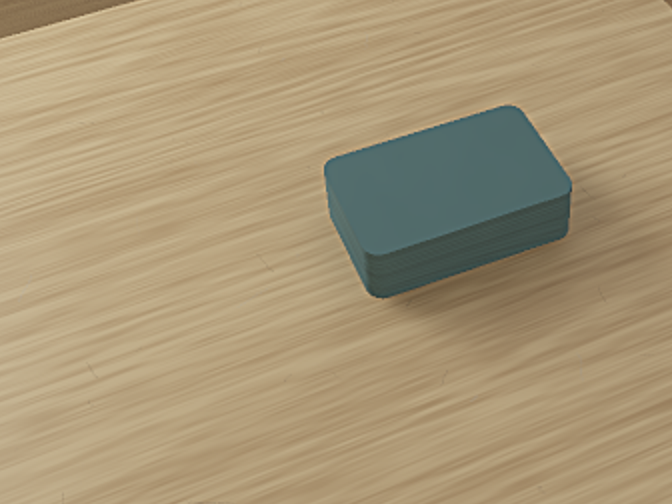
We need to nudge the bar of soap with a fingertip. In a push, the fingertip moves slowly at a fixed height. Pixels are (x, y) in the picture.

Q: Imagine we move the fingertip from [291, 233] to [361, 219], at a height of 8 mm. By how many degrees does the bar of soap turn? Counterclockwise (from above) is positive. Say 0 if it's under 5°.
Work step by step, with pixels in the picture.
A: In the picture, it goes mostly right.
The center of mass is at [447, 198]. Projected to the push's height, it's at [447, 205].
The push's line passes through the center of mass.
Pushing right, through the center of mass, slides it with almost no turn.
Answer: 0
